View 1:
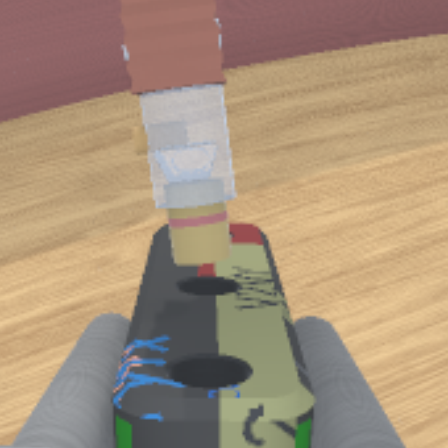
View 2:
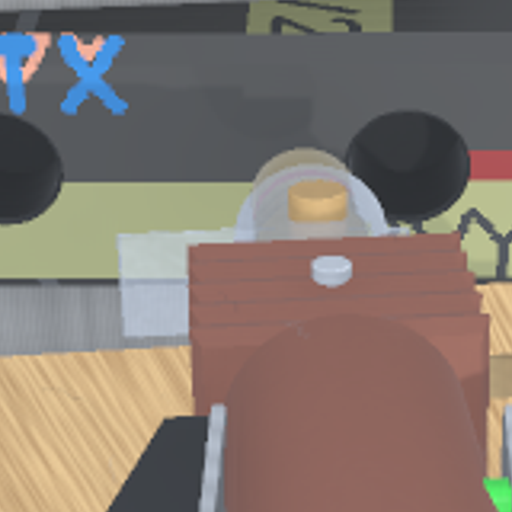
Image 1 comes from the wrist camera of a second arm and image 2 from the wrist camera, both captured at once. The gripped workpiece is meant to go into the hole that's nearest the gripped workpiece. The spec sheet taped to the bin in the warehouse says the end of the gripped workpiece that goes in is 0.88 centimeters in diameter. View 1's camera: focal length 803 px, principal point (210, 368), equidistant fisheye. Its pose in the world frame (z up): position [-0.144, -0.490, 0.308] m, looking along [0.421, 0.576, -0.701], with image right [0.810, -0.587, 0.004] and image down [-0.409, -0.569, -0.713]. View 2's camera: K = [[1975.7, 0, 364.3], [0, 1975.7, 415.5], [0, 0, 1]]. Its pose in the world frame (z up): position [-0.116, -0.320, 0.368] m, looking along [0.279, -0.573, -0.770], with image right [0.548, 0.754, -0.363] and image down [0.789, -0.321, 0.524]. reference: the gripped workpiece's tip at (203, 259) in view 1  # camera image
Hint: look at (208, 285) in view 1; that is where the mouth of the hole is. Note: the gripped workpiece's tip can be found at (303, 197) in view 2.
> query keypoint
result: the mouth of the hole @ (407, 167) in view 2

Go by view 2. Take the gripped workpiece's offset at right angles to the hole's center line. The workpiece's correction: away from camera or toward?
Away from the camera.
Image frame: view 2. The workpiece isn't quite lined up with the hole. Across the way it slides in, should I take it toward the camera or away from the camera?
away
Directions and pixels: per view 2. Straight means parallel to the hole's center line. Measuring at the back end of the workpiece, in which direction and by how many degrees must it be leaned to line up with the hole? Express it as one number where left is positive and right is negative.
+5°
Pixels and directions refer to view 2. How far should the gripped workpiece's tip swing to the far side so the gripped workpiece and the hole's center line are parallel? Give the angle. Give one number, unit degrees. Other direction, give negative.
-8
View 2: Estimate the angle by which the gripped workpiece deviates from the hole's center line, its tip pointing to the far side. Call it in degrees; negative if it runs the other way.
+8
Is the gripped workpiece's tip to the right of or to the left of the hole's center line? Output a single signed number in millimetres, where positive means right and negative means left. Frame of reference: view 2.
-8.6
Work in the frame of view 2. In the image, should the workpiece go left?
No
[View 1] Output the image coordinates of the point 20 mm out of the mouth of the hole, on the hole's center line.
(210, 163)
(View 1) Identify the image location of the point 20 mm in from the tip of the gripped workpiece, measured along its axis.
(185, 126)
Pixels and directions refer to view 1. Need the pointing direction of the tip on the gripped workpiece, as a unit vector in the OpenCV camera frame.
[0.13, 0.94, 0.31]
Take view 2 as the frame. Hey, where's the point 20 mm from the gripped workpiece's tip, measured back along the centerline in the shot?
(320, 293)
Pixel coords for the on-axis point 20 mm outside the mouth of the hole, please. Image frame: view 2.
(411, 289)
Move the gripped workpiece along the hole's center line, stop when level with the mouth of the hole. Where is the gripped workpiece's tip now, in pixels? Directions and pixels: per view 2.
(305, 159)
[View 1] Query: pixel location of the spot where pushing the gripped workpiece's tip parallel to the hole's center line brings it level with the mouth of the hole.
(202, 302)
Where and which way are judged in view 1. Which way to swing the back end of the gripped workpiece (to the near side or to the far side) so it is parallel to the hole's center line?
Near side
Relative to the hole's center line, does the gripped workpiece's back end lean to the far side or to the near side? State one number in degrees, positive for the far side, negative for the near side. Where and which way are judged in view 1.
+5
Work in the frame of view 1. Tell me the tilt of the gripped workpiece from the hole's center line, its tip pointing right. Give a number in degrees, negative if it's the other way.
+8
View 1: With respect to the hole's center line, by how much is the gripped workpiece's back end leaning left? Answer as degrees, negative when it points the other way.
+8
